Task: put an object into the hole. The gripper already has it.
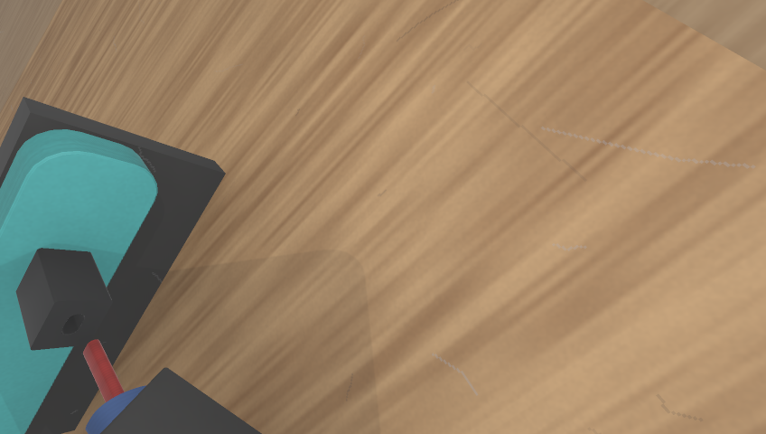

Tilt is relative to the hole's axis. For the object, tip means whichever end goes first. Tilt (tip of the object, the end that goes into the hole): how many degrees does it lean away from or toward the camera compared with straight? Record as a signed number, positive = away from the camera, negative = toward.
-8°

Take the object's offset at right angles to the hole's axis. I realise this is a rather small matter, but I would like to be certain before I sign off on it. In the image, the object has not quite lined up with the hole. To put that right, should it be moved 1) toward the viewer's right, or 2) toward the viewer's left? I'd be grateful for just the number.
2

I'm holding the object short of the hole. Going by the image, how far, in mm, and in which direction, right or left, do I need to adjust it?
1.2 mm, left

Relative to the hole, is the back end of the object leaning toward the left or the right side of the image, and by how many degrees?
Toward the right side, 4 degrees

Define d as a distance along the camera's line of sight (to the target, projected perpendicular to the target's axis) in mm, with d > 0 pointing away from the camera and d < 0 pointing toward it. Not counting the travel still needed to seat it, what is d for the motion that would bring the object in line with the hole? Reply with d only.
-5.0

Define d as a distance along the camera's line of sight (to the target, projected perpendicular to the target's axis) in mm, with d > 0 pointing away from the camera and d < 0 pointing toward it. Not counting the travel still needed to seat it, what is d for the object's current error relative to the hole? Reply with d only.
5.0
